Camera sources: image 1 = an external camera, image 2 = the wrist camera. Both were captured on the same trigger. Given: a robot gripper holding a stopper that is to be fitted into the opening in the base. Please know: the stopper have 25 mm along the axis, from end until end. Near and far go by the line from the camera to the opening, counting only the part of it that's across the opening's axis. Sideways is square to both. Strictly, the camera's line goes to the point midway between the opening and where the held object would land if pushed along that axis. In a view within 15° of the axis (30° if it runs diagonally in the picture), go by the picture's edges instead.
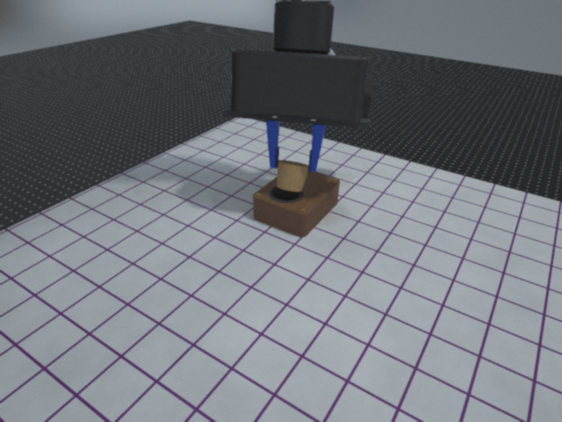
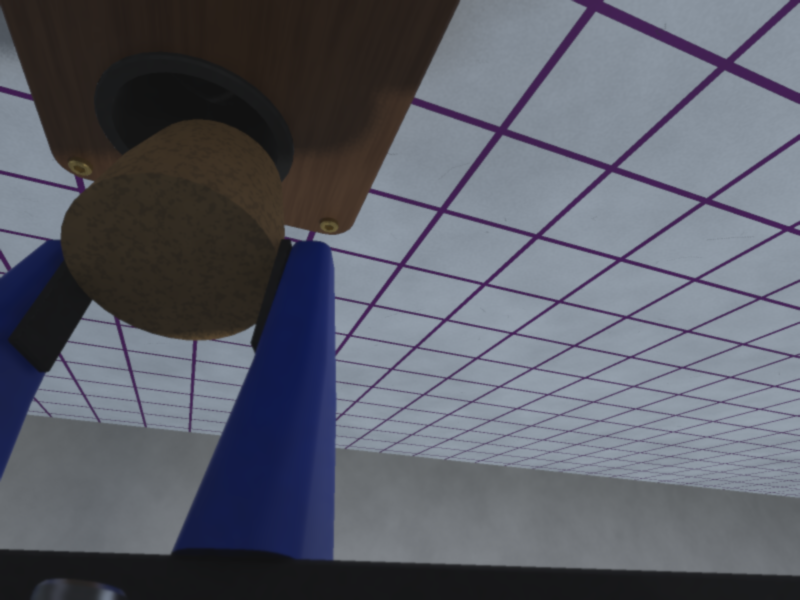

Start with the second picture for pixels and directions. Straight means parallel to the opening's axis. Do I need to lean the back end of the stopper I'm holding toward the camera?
No.
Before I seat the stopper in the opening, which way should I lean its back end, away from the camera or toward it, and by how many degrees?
Away from the camera, by 21 degrees.
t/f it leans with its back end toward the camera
true
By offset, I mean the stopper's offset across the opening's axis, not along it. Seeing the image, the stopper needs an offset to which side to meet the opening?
The left
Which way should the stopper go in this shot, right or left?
It should go left.
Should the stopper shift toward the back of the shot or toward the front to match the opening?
Toward the front
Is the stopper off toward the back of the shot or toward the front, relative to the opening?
Toward the back
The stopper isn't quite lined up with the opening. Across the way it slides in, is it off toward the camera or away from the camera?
away
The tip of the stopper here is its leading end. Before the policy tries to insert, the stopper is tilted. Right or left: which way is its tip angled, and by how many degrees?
Right, 6 degrees
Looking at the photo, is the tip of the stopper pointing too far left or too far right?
It's pointing too far right.
